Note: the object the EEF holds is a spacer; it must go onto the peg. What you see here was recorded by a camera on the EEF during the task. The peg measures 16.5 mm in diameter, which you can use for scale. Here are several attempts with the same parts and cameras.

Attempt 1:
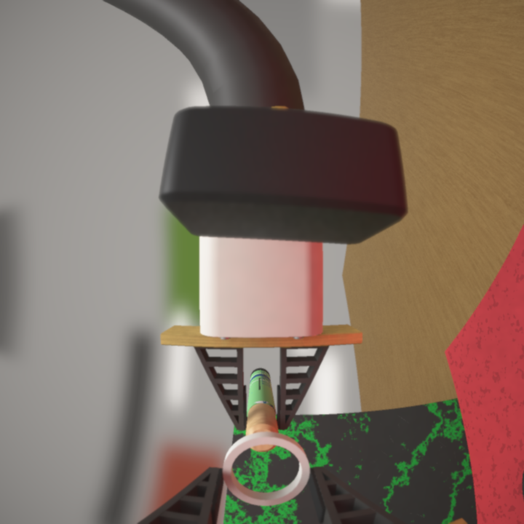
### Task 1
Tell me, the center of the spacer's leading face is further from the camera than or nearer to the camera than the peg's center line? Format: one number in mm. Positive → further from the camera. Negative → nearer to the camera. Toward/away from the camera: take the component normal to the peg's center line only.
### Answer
-2.2
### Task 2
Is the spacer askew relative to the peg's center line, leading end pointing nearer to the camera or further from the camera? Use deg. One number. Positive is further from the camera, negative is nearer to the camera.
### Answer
4

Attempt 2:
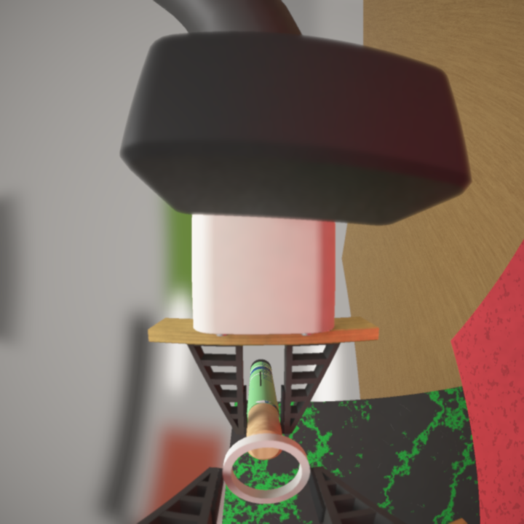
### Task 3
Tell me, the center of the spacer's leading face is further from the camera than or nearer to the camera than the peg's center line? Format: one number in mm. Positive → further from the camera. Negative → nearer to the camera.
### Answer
0.0
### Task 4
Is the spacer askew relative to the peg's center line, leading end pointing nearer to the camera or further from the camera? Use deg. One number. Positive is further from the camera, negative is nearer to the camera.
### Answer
0

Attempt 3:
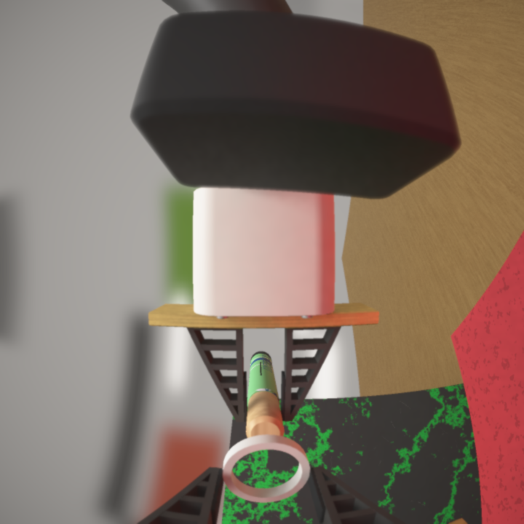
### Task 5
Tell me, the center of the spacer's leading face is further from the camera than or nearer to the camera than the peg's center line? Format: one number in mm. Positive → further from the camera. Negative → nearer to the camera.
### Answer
6.7
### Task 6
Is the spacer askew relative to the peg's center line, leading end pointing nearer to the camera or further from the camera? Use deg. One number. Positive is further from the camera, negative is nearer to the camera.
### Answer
-4

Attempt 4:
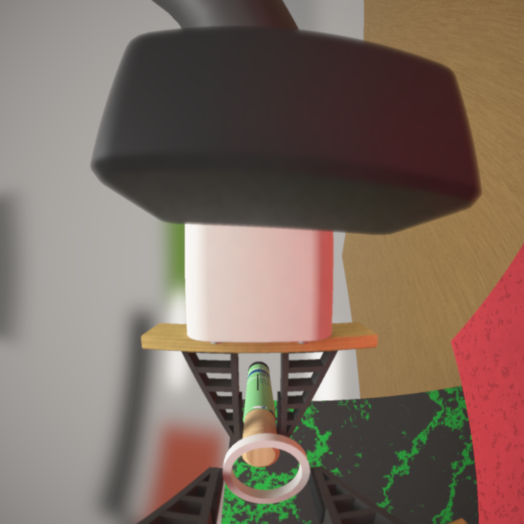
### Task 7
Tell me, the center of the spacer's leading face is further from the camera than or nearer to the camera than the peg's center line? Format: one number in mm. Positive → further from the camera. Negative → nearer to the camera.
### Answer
-2.6
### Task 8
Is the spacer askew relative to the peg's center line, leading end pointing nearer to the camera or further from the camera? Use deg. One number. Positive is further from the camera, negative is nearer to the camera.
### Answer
1
